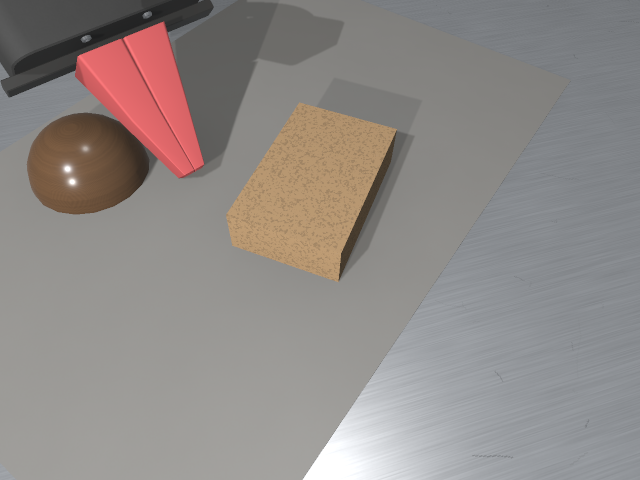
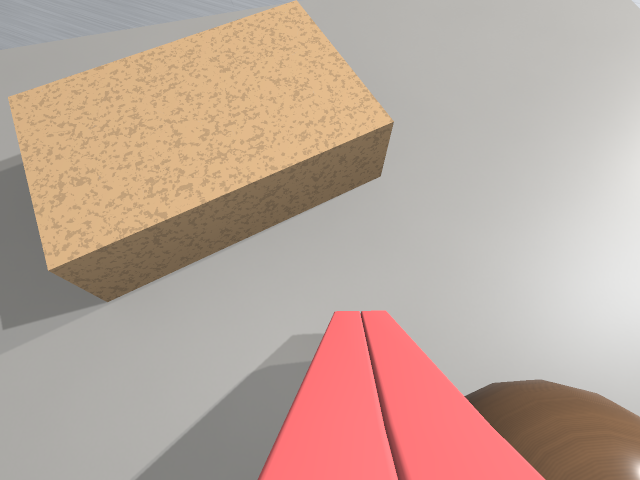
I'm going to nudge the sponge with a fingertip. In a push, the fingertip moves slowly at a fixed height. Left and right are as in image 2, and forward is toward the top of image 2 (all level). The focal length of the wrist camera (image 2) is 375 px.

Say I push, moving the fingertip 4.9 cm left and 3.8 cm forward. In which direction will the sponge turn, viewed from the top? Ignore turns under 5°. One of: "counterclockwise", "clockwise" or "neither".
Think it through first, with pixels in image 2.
The push goes from [359, 334] to [196, 209].
In image 2, it goes mostly left.
The center of mass is at [209, 139]. Projected to the push's height, it's at [215, 155].
The push's line passes below the center of mass.
Pushing left, below the center of mass, turns it clockwise.
Answer: clockwise

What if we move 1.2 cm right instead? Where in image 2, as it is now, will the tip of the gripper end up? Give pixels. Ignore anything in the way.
[406, 334]
